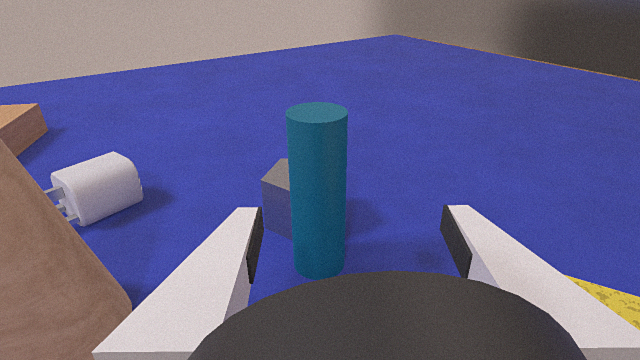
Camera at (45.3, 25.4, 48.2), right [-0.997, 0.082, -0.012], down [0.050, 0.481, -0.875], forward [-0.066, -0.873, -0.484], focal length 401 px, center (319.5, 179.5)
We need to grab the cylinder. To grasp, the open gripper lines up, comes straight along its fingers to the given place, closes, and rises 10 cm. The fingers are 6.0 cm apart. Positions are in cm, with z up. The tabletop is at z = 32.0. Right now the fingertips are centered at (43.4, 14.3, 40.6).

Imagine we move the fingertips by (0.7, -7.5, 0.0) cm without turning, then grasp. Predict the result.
It's held firmly, and lifts cleanly.
